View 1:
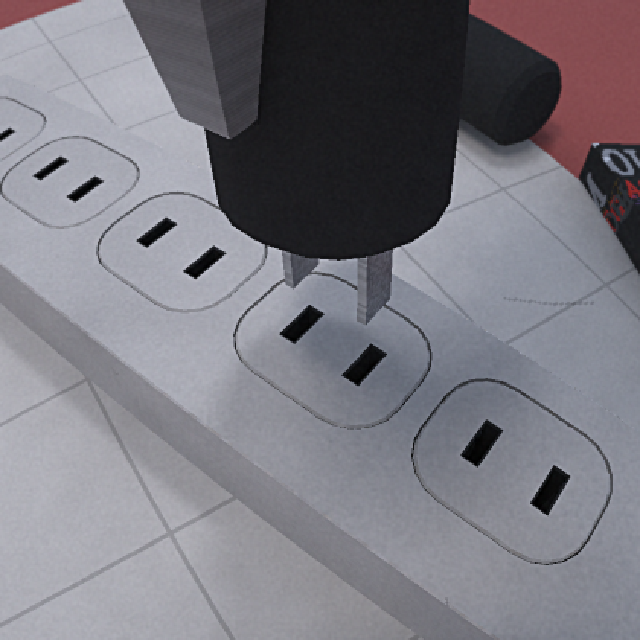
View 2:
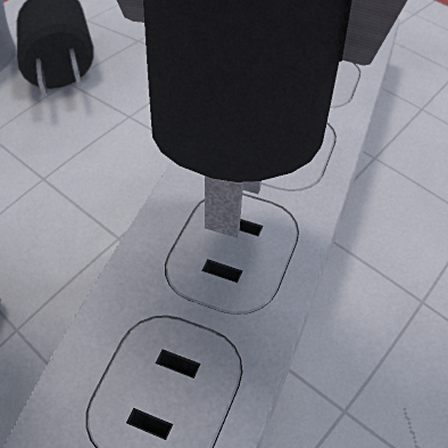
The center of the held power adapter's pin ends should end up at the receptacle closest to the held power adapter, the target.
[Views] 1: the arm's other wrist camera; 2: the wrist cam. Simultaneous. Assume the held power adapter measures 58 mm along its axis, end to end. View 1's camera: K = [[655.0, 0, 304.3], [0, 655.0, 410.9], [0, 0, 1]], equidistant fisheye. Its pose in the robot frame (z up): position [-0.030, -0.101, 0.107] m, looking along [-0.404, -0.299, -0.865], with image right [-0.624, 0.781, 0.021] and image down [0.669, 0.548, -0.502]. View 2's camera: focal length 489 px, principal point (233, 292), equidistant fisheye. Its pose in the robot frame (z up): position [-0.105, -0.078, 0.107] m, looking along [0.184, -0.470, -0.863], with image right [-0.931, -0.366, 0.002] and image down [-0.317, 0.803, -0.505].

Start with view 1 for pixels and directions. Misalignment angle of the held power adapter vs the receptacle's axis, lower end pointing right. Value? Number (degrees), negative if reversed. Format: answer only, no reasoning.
5
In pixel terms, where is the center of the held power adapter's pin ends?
(337, 293)
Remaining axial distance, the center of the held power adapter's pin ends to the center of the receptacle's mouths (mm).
12.6 mm
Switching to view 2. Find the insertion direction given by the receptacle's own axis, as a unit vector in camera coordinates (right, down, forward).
[0.00, 0.50, 0.86]
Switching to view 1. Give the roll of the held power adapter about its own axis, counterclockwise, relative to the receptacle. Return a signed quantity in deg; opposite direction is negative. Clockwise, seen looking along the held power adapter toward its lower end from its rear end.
1
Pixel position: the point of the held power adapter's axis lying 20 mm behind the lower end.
(333, 181)
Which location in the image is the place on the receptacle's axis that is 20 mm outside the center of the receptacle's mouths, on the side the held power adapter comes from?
(340, 258)
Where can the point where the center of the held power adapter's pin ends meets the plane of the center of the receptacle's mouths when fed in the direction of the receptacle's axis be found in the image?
(332, 343)
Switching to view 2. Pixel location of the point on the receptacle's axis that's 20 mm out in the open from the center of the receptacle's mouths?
(233, 183)
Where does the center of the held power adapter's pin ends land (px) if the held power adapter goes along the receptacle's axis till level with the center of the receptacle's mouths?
(233, 247)
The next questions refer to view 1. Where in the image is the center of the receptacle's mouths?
(332, 343)
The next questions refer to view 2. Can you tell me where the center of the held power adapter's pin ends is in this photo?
(233, 209)
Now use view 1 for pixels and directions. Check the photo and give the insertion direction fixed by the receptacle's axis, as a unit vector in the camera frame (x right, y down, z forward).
[-0.02, 0.50, 0.86]
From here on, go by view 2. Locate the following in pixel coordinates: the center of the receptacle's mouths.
(233, 247)
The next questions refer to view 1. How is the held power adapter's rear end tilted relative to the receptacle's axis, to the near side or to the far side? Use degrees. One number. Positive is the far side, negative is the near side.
4
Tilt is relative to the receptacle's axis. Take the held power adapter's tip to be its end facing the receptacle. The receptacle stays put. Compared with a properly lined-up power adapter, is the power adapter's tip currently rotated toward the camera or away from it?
The tip is rotated 4° toward the camera.
